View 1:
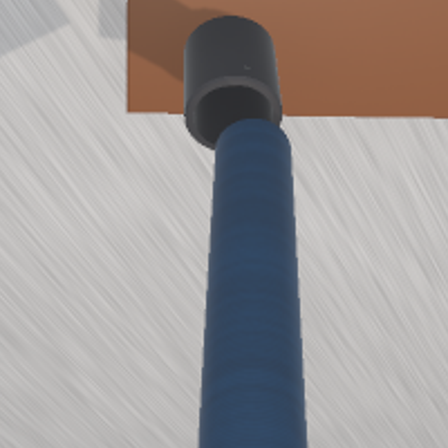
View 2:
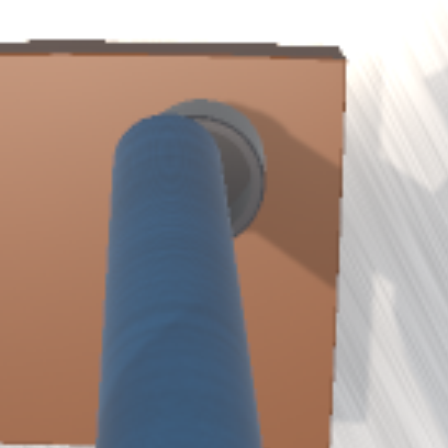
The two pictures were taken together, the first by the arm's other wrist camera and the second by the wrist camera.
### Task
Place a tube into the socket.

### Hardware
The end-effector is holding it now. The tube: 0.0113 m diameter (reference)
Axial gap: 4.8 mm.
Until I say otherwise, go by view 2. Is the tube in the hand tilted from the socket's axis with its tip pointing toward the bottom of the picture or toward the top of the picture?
up
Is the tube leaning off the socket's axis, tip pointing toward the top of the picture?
yes
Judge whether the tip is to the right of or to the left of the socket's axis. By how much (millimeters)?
left, 2.9 mm
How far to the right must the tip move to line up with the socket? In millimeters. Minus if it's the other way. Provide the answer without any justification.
2.9
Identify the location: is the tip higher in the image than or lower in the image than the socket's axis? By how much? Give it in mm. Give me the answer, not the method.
higher, 2.7 mm
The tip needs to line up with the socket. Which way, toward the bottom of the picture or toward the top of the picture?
down
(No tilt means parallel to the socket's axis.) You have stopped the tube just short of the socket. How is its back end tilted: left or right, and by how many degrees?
Right, 4°
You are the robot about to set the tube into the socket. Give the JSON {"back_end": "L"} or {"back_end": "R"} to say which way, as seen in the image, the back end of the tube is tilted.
{"back_end": "R"}
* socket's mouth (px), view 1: (233, 117)
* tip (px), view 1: (253, 151)
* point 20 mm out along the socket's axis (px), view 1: (240, 208)
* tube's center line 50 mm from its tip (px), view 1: (252, 385)
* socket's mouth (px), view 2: (196, 183)
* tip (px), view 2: (167, 165)
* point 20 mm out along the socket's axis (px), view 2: (187, 216)
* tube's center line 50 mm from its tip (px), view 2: (175, 362)
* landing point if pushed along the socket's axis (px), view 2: (169, 158)
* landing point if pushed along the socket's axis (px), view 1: (251, 131)
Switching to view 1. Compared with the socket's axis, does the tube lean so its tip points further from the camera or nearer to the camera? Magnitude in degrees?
further, 9°
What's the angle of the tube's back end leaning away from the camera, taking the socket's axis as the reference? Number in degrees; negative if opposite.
-9
